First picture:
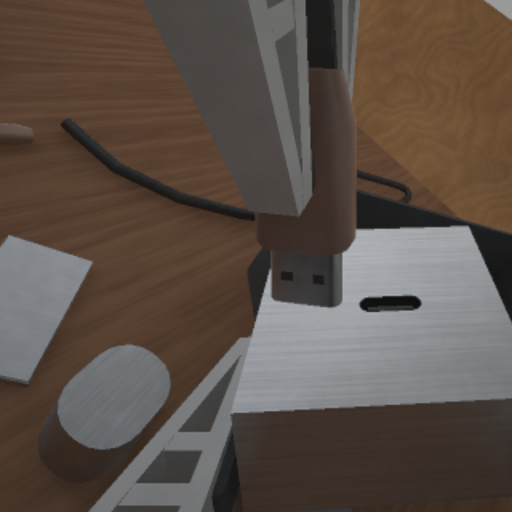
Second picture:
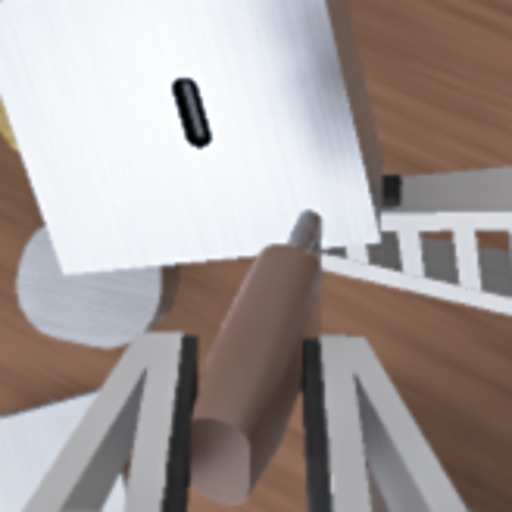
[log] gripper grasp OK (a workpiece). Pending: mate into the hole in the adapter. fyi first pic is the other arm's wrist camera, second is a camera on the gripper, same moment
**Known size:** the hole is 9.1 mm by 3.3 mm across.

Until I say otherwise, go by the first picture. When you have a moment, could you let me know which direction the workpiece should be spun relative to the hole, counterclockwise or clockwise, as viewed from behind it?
Counterclockwise
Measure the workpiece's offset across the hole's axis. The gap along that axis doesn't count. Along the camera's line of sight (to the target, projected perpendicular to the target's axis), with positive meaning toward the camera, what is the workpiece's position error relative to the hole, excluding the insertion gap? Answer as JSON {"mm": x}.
{"mm": 11.7}
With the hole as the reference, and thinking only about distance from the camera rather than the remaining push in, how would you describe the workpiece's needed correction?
Further from the camera
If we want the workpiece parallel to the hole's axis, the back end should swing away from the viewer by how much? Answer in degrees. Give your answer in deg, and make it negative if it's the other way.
-9
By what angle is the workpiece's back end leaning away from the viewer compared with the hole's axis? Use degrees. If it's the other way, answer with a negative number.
9
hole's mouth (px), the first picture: x=390, y=303
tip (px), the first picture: x=306, y=300
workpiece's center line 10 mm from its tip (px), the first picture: x=305, y=216
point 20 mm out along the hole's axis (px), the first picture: x=391, y=177
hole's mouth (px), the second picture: x=191, y=113
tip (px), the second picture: x=310, y=243
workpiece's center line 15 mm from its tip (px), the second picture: x=264, y=353
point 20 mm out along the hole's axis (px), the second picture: x=144, y=226
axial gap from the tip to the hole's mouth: 10.4 mm
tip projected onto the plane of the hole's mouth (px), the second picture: x=319, y=183
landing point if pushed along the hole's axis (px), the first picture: x=310, y=372
